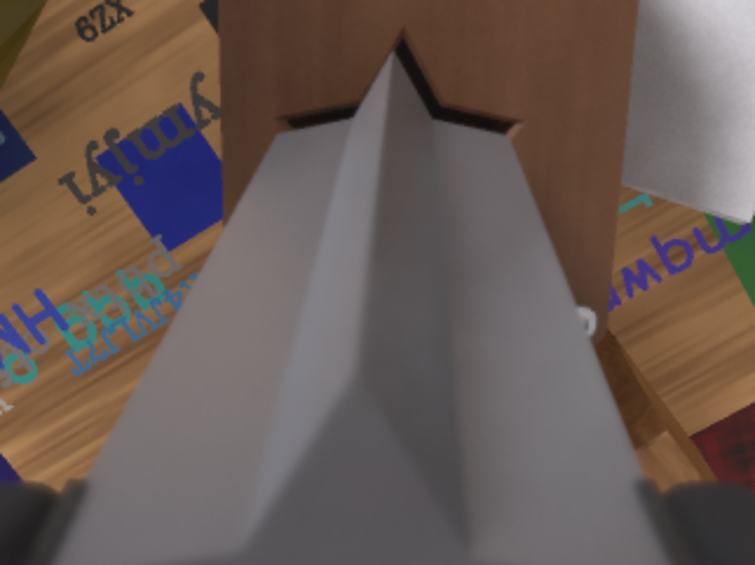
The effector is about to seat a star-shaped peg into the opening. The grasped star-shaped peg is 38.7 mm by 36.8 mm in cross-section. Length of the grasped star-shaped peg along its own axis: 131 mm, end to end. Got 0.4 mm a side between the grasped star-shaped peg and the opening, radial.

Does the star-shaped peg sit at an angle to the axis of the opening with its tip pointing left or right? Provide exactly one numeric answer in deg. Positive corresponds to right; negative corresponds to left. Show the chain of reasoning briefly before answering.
Tip at [392, 171]
50 mm back along its center line: [385, 263]
If it were straight, that would be at [402, 263]
The difference has a component of 16.7 px left
At about 7.86 px/mm, that's 16.7 / 7.86 = 2.1 mm
Its back end leans asin(2.1 / 50) = 2° that way, so its tip points right
Answer: 2
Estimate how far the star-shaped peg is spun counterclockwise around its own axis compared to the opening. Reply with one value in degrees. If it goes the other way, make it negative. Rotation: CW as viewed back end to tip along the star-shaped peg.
1
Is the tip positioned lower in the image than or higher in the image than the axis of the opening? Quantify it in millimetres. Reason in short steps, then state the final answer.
Tip at [392, 171], opening at [399, 160]
Gap along the axis ≈ 7.3 mm
Pushed straight in, it lands at [391, 162]
Its miss has a component of 2.1 px down in the image
Scale that way ≈ 5.6 px/mm
Offset = 2.1 / 5.6 = 0.4 mm
Answer: 0.4 mm lower
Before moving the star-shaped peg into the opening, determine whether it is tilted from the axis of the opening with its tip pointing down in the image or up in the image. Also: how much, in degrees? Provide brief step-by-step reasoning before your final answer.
Tip at [392, 171]
50 mm back along its center line: [385, 263]
If it were straight, that would be at [402, 263]
The difference has a component of 0.6 px down in the image
At about 7.48 px/mm, that's 0.6 / 7.48 = 0.1 mm
Its back end leans asin(0.1 / 50) = 0° that way
Answer: 0°
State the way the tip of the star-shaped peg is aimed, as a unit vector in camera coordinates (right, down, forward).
[0.04, -0.34, 0.94]
